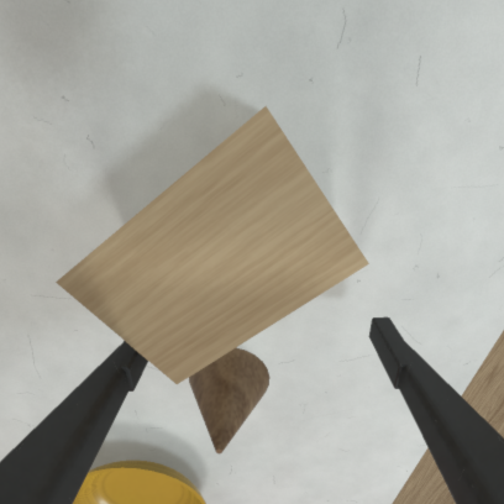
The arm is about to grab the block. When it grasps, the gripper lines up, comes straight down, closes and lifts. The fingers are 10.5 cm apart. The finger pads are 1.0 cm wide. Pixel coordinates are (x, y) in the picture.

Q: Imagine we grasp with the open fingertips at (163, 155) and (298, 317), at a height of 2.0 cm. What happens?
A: It's held firmly, and lifts cleanly.
